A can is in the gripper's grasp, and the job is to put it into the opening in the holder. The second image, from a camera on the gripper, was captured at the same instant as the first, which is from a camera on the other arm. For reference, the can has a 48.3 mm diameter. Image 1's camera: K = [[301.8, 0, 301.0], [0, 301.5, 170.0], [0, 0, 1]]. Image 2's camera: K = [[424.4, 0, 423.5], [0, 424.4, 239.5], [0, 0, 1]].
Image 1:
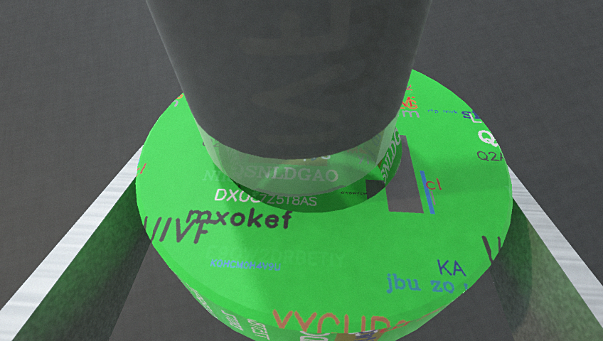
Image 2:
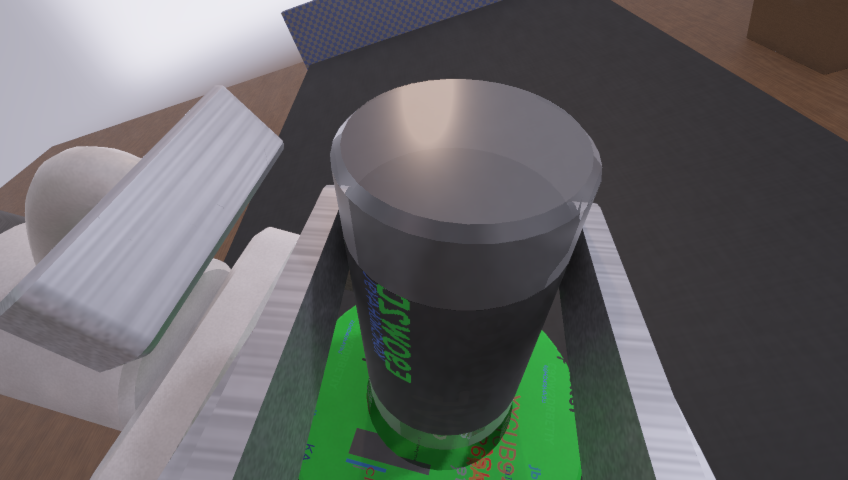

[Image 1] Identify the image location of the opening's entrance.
[310, 136]
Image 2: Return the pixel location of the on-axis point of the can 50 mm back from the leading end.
[451, 286]
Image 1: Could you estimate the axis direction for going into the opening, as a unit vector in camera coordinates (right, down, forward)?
[-0.01, 0.65, 0.76]
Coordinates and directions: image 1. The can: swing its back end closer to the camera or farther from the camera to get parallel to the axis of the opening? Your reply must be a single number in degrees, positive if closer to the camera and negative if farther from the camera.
-1.8
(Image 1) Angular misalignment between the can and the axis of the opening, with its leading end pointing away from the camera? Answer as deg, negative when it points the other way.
1.8
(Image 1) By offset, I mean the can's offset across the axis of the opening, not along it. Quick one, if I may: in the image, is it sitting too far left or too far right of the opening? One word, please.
left
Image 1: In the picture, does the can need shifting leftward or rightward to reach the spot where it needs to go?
It needs shifting rightward.
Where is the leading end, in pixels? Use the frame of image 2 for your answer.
[442, 375]
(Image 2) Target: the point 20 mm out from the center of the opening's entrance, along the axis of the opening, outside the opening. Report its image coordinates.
[444, 364]
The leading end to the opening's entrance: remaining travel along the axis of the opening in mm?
3.9 mm
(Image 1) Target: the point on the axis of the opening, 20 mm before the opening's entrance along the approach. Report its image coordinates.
[312, 70]
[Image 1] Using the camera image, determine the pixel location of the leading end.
[298, 124]
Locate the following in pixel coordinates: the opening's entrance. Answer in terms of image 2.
[439, 389]
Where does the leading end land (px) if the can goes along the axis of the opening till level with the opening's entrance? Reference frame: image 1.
[298, 135]
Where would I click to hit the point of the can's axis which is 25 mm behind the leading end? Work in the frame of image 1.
[293, 32]
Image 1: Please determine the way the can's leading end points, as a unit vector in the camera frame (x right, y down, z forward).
[0.03, 0.62, 0.78]
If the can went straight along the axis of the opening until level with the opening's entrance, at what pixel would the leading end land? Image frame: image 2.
[441, 380]
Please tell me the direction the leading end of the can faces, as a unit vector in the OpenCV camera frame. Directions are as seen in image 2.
[-0.01, 0.69, 0.73]
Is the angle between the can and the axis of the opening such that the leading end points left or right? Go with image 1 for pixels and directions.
Right
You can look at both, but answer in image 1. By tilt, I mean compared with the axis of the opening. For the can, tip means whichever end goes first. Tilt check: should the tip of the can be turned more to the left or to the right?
left
